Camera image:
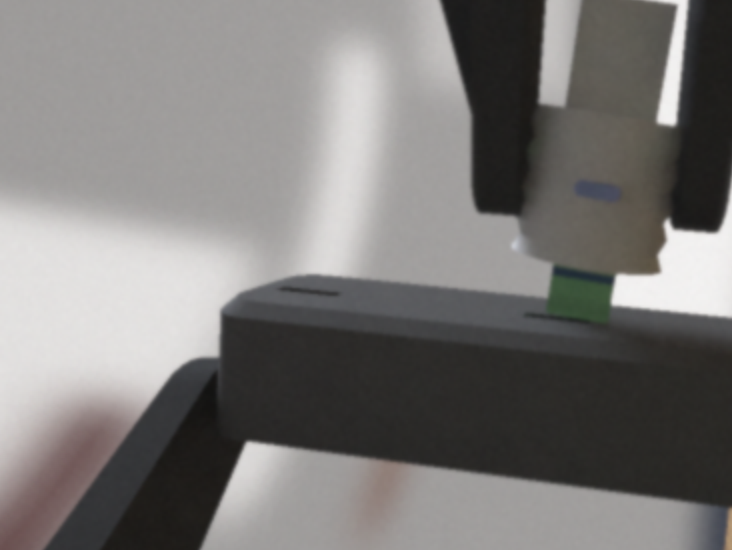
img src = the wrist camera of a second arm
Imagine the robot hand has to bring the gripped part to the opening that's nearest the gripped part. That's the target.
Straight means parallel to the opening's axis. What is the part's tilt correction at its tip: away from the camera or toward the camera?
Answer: The tip needs 5° toward the camera.
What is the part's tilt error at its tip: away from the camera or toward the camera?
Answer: The tip is off by 5° away from the camera.
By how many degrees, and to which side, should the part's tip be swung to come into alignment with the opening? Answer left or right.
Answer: 5 degrees, right
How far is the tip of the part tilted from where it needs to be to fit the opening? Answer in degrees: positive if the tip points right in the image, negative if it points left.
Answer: -5°
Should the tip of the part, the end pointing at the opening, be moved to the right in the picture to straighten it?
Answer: Yes
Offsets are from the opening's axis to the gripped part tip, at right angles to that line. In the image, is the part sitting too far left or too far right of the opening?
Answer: Right
